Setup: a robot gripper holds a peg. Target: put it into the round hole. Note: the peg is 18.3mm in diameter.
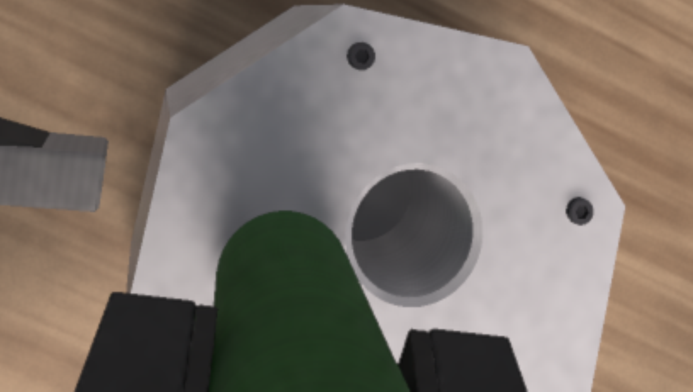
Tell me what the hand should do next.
Tilt the peg's back end 6 deg right, pivoting on its tip. Move the peg 20.2 mm right and 3.5 mm up in the image. Then slide it straight in.
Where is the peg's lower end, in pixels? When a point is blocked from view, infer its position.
[282, 275]
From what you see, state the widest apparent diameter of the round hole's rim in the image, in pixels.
130
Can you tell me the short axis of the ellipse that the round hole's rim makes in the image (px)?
121
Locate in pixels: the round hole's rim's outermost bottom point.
[415, 299]
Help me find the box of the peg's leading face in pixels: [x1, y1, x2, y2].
[224, 217, 340, 334]
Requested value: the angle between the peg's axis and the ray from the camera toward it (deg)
18
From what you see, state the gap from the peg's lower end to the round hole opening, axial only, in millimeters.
3.9
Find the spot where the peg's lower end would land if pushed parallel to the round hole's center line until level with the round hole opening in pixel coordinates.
[278, 266]
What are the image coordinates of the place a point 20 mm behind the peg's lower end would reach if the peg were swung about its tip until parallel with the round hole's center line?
[310, 332]
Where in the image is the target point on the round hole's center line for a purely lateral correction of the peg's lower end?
[424, 242]
